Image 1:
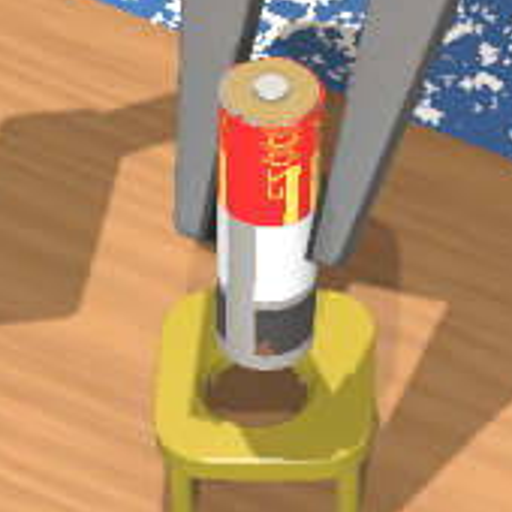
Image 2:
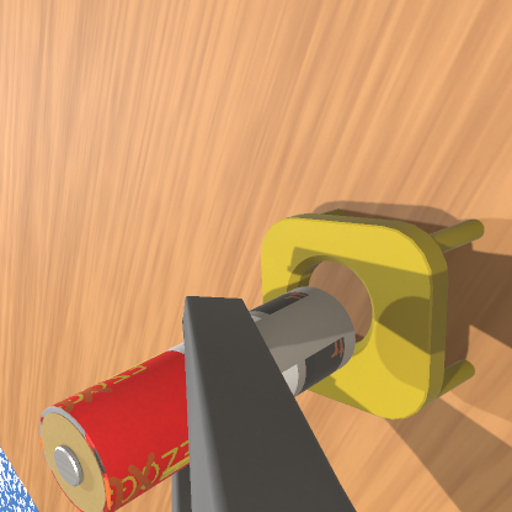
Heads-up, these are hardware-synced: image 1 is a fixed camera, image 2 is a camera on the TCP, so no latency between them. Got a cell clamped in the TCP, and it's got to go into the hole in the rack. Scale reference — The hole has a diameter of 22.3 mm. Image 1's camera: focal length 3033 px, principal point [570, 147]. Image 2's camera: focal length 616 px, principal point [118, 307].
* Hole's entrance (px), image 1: [256, 380]
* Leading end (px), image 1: [265, 335]
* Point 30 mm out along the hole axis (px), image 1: [253, 288]
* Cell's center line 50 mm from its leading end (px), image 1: [269, 164]
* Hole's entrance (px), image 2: [327, 306]
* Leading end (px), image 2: [315, 328]
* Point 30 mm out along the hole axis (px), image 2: [240, 342]
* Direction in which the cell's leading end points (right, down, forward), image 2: [0.78, -0.31, 0.55]
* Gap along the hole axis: 9.9 mm
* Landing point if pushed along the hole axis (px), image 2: [342, 317]
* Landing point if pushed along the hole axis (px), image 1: [266, 364]

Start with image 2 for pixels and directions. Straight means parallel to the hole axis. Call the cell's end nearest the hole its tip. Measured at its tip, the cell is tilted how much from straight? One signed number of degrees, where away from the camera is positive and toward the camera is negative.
+2°

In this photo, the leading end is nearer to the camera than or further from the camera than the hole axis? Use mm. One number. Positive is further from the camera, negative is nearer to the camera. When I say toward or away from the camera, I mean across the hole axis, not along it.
-2.8

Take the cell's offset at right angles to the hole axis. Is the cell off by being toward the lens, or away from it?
Toward the lens, 2.8 mm.

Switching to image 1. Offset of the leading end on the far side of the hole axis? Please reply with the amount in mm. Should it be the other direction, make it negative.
+4.2

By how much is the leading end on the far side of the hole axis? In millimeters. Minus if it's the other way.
+4.2
